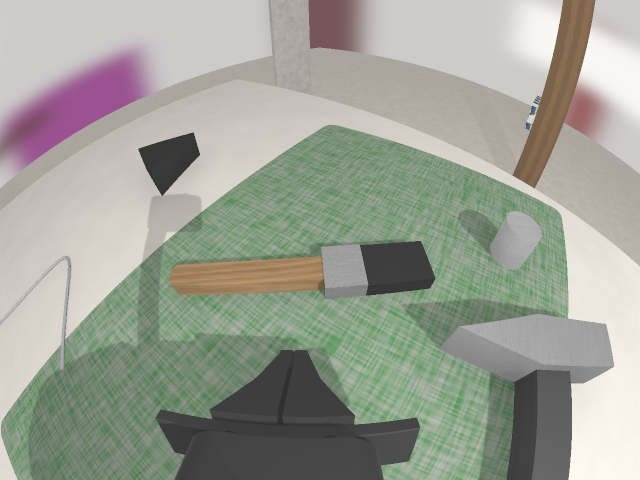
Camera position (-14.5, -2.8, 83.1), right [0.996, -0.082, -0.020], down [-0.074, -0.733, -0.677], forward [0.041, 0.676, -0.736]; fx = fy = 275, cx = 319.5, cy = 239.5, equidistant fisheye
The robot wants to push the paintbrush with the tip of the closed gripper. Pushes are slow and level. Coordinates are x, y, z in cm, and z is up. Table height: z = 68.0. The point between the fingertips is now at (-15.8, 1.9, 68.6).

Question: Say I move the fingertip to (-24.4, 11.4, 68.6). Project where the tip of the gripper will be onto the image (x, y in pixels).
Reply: (183, 241)

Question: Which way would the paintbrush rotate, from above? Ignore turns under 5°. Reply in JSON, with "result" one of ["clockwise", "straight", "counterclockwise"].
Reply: {"result": "clockwise"}
